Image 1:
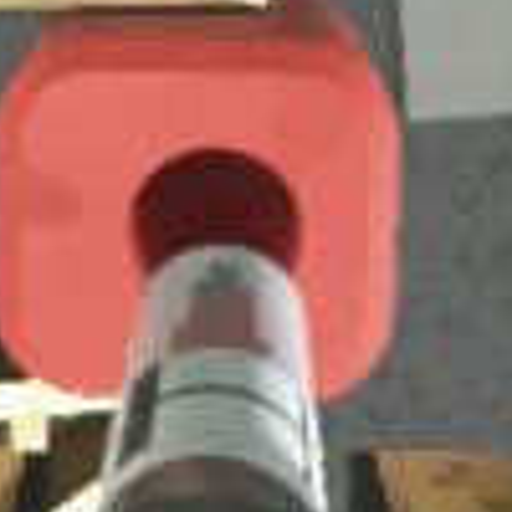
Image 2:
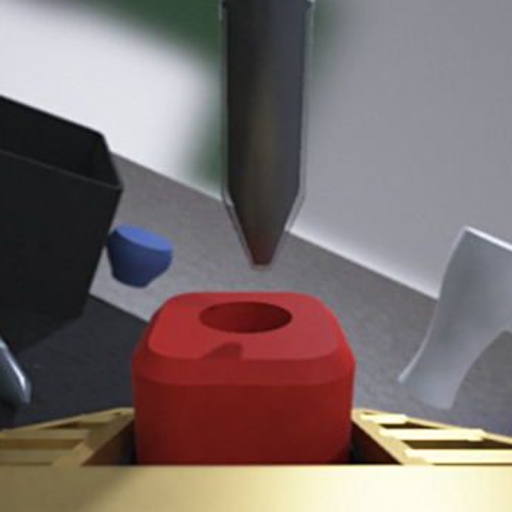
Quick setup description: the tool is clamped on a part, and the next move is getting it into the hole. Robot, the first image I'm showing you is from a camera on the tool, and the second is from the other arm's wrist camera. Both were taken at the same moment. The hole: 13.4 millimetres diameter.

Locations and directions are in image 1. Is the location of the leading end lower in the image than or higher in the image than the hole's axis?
Lower
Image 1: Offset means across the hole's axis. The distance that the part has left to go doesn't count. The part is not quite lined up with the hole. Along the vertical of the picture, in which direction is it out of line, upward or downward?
Downward
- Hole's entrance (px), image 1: [214, 233]
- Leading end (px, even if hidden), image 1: [222, 287]
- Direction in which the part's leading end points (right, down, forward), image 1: [0.02, -0.14, 0.99]
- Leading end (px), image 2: [261, 268]
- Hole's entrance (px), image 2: [245, 316]
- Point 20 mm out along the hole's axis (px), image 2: [246, 172]
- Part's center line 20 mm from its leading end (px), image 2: [264, 118]
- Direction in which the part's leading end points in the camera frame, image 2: [-0.01, 0.95, 0.32]
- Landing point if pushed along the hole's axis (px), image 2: [261, 314]
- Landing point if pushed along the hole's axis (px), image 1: [222, 263]
